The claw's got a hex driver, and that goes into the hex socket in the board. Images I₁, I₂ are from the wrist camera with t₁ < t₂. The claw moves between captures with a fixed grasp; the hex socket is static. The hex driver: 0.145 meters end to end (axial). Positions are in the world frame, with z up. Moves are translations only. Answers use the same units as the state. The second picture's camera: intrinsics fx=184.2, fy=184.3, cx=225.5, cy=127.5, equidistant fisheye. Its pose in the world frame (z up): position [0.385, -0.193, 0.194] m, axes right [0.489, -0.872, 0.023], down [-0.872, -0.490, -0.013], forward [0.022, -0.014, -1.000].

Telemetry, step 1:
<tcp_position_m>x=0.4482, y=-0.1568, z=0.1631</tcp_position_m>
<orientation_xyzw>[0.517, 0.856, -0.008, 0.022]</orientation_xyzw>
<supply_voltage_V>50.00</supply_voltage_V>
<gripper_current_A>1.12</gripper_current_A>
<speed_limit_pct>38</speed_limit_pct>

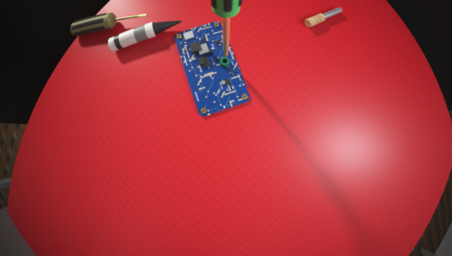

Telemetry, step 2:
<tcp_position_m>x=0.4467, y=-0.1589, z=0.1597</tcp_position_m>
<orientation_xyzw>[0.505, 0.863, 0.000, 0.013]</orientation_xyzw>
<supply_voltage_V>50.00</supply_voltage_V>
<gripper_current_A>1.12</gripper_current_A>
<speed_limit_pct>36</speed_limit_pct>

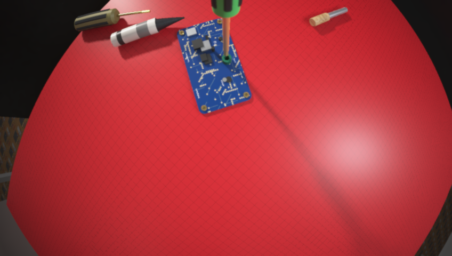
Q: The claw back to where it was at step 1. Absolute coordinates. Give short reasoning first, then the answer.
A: Now at x=0.4467, y=-0.1589, z=0.1597
Move by x=0.0015, y=0.0021, z=0.0034
x: 0.4467 + 0.0015 = 0.4482
y: -0.1589 + 0.0021 = -0.1568
z: 0.1597 + 0.0034 = 0.1631
Answer: x=0.4482, y=-0.1568, z=0.1631

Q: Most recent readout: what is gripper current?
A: 1.12 A

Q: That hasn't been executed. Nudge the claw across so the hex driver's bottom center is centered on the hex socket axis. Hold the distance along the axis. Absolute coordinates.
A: x=0.4451, y=-0.1608, z=0.1597
